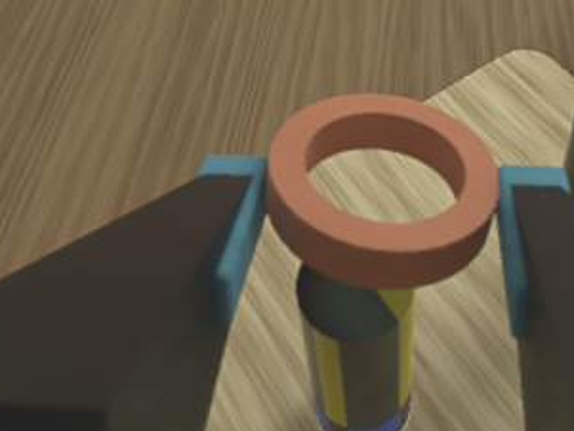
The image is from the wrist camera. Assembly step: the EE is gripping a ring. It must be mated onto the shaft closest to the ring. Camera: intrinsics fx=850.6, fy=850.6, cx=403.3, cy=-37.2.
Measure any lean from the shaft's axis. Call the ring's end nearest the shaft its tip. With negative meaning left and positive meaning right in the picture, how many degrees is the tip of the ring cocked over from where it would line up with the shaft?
-9.1°
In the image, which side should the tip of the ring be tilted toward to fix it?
Right
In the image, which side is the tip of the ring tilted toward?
Left
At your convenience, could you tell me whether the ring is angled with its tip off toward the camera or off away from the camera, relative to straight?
Toward
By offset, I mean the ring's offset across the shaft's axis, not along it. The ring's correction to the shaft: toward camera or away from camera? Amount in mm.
Toward camera, 6.7 mm.
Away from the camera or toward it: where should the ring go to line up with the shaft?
Toward it
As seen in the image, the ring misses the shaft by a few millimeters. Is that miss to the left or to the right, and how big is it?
To the right, 4.2 mm
